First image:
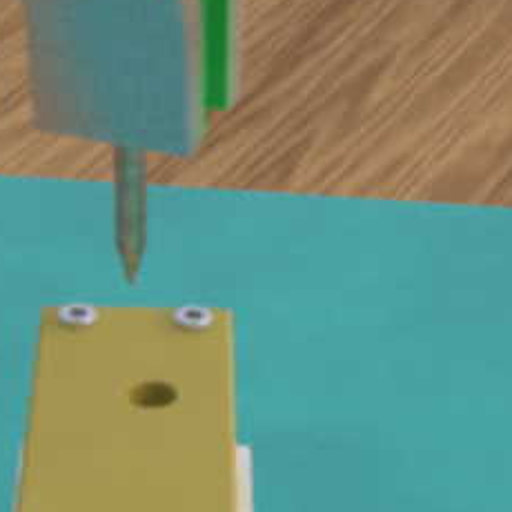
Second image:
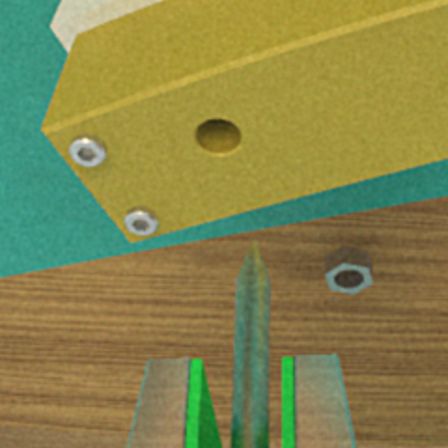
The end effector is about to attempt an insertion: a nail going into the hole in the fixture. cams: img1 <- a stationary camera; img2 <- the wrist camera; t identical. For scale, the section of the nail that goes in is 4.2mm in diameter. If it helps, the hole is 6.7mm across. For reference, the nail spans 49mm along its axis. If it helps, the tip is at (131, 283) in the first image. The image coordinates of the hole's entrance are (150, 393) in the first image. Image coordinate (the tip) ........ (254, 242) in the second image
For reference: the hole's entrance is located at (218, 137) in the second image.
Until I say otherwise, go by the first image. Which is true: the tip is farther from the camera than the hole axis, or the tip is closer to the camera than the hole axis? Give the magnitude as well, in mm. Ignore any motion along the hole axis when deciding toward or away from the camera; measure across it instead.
5.4 mm closer

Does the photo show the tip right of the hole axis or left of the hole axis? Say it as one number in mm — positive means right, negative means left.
-2.7

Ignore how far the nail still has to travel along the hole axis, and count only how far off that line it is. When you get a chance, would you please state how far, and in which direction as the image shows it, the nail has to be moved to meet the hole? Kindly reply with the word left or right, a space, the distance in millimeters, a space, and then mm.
right 2.7 mm

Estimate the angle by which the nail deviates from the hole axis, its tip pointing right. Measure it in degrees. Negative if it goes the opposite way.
+1
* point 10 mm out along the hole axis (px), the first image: (151, 328)
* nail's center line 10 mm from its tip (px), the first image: (130, 215)
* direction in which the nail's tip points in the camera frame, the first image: [0.01, 0.91, 0.42]
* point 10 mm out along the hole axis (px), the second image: (212, 186)
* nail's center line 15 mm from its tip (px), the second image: (251, 339)
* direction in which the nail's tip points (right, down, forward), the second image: [-0.02, -0.76, 0.64]
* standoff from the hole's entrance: 19.7 mm
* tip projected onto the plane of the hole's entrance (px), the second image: (260, 140)
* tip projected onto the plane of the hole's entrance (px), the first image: (130, 414)

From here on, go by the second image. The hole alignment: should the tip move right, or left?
left

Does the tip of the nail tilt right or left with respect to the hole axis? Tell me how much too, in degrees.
1 degree left
